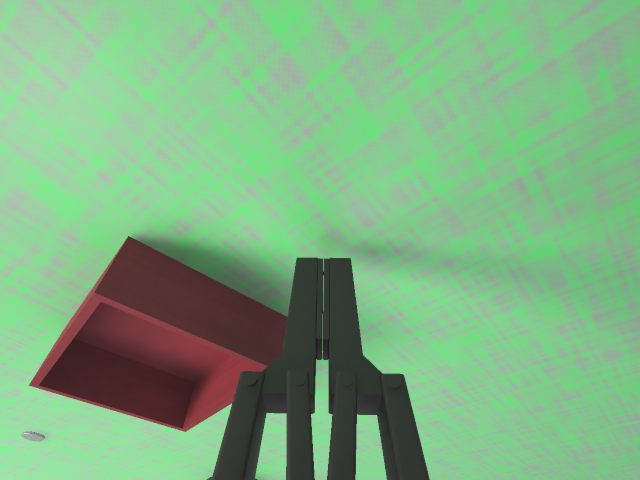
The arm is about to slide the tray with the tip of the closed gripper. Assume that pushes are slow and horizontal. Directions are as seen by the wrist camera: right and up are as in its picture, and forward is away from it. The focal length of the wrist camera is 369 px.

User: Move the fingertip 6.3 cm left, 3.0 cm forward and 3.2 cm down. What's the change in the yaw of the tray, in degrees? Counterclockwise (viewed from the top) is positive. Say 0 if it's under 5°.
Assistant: 0
